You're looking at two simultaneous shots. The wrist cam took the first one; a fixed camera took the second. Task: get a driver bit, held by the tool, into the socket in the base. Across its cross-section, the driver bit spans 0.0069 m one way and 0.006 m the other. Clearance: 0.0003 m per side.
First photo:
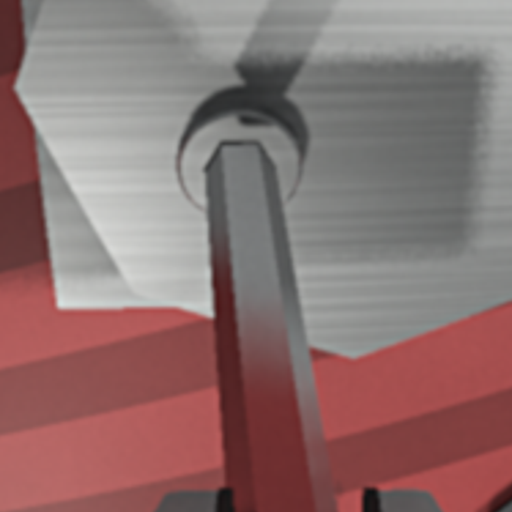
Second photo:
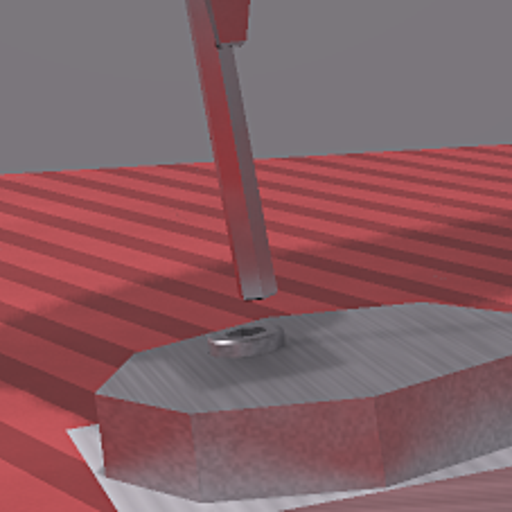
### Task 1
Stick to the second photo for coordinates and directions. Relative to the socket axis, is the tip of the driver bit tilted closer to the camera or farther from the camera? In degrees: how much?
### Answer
3° farther
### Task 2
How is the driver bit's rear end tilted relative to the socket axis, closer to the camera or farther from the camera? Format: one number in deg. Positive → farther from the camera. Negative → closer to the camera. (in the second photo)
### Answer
-3
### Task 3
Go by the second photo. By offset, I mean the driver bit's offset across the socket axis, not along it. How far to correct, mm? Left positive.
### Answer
3.0 mm
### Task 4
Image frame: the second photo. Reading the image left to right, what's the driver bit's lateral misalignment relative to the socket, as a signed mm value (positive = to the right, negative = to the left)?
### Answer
+3.0 mm
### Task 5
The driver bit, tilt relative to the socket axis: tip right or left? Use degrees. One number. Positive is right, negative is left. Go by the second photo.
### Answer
3
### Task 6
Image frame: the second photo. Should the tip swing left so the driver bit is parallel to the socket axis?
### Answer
yes
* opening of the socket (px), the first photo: (239, 169)
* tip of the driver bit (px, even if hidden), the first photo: (240, 169)
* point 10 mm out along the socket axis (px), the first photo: (242, 221)
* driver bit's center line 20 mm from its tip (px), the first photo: (256, 302)
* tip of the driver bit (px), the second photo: (258, 296)
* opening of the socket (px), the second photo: (245, 332)
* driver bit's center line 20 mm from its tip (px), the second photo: (237, 178)
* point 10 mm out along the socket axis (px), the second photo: (237, 272)
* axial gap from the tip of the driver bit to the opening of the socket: 5.5 mm
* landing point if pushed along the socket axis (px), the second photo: (263, 329)
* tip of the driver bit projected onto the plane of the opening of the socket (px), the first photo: (239, 143)
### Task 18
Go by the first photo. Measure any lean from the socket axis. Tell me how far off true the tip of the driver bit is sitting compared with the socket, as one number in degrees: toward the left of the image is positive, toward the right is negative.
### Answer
2°
